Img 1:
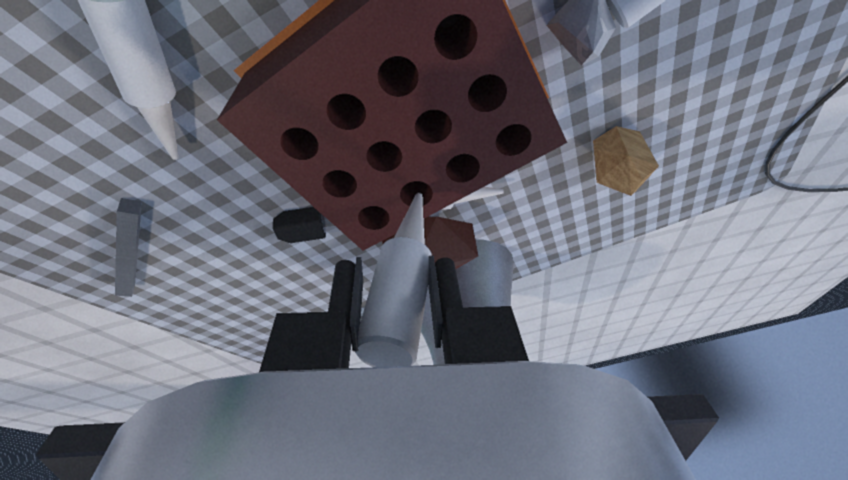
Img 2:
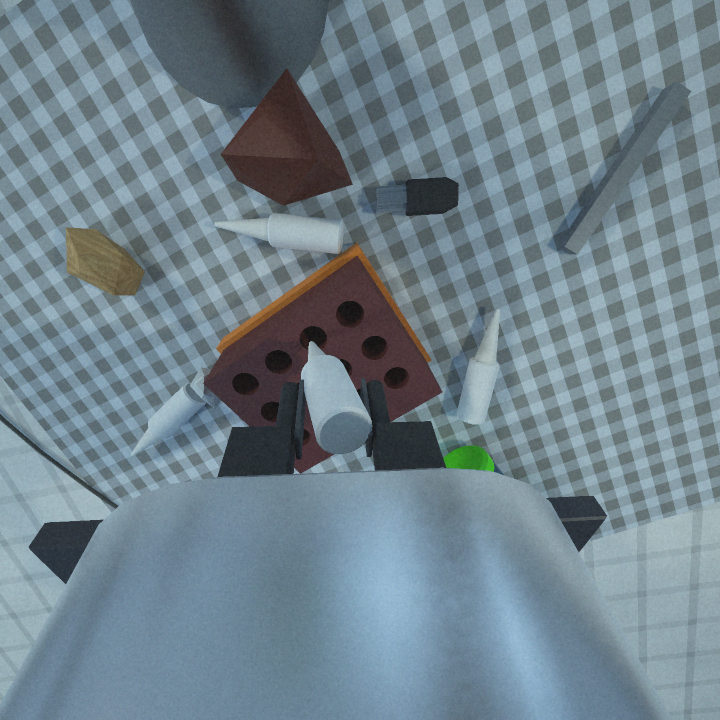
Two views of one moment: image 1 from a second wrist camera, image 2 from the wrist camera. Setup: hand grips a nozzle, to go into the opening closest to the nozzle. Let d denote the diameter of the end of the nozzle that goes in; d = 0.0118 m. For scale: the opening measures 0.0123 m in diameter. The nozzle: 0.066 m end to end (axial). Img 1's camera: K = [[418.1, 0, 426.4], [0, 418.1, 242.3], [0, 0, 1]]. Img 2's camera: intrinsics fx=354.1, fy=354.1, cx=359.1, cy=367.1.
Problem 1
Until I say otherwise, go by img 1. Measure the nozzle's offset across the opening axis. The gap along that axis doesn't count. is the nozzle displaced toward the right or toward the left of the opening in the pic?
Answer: toward the right
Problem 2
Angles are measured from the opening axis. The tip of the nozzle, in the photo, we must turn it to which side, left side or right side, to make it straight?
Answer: left
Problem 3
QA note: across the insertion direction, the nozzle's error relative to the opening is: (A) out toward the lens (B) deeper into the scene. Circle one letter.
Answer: A
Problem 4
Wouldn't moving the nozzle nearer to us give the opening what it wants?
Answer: No
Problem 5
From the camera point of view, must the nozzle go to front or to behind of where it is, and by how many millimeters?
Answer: To behind, 1.1 mm
